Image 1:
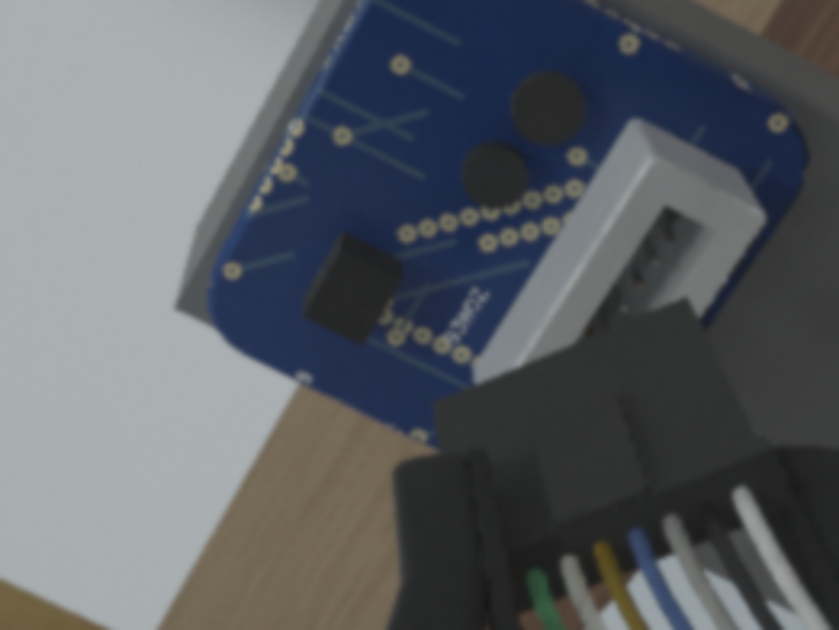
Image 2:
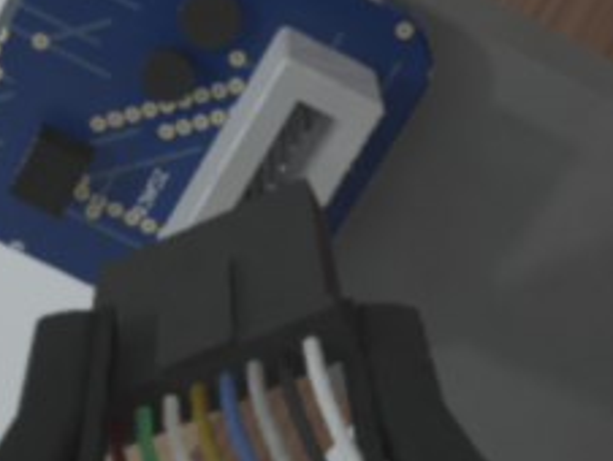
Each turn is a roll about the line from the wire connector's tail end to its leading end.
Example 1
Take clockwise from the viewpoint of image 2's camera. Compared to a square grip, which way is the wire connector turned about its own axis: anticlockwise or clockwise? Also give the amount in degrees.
24° anticlockwise

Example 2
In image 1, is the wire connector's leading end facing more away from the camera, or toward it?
Away
